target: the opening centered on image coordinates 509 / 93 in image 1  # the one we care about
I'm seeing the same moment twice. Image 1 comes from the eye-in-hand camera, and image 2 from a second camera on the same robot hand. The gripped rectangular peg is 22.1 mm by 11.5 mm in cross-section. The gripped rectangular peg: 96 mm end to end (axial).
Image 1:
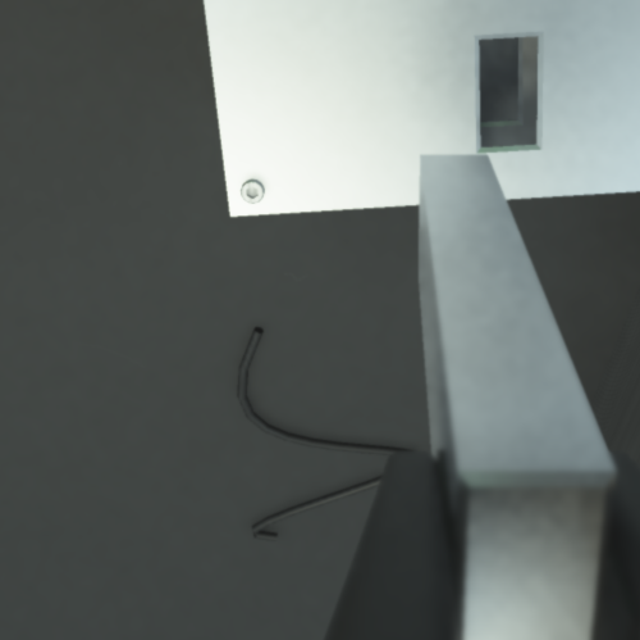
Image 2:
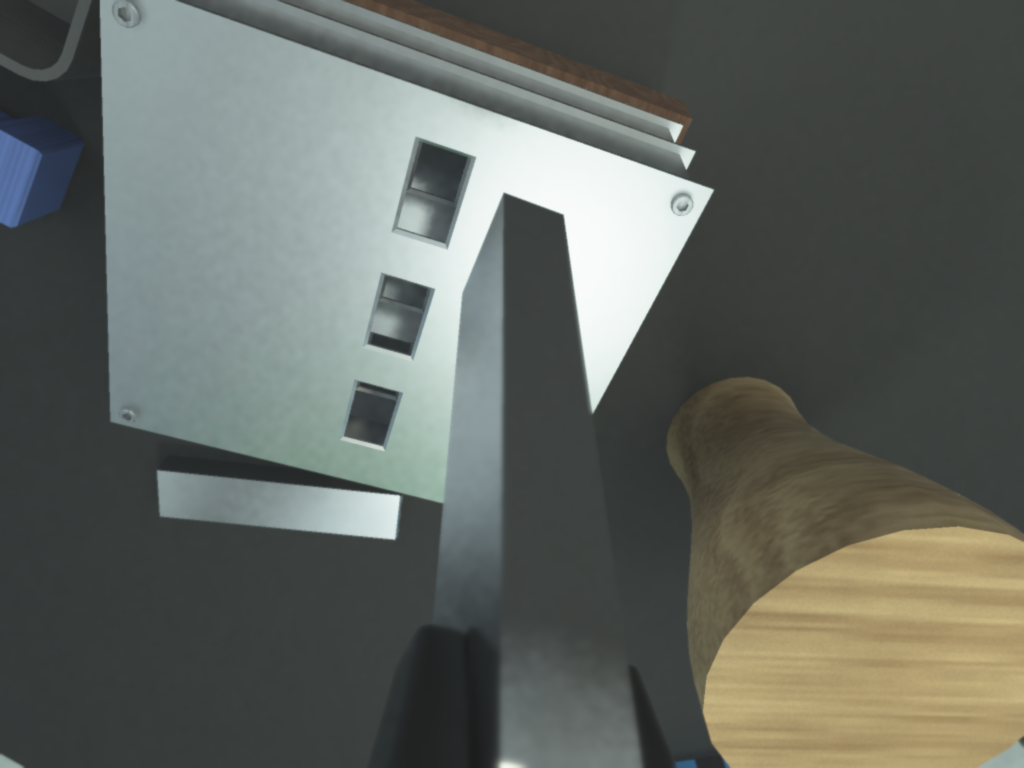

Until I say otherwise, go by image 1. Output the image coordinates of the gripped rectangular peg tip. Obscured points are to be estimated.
[451, 215]
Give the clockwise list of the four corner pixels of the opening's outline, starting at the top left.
[479, 40], [538, 36], [537, 145], [480, 148]
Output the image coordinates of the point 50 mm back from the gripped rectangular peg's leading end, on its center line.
[476, 338]
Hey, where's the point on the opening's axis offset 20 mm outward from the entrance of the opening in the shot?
[525, 113]
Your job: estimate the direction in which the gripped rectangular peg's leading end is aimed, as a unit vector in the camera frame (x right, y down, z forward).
[0.00, -0.37, 0.93]
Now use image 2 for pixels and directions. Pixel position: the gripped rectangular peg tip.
[511, 253]
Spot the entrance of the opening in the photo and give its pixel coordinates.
[432, 196]
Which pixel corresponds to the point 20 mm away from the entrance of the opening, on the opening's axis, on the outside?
[421, 234]
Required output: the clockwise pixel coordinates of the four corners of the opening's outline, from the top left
[418, 141], [471, 159], [444, 245], [396, 230]
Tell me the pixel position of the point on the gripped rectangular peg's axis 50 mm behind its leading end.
[513, 441]
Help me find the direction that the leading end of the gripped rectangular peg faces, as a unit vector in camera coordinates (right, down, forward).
[-0.01, -0.64, 0.77]
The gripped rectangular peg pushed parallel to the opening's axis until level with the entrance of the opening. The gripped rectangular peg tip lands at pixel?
[516, 169]
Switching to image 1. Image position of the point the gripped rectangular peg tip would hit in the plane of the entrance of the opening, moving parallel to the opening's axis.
[432, 157]
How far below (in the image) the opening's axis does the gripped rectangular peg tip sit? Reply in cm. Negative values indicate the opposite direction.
1.35
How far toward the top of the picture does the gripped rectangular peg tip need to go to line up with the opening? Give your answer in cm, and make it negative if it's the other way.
1.35
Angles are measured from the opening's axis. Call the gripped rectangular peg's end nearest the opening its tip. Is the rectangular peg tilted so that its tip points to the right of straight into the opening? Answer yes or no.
yes
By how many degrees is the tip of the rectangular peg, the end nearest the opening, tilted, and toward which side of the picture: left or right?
2° to the right
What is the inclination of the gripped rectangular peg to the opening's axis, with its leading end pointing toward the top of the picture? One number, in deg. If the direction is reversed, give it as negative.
0
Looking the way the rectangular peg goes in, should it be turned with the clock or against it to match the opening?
Against it
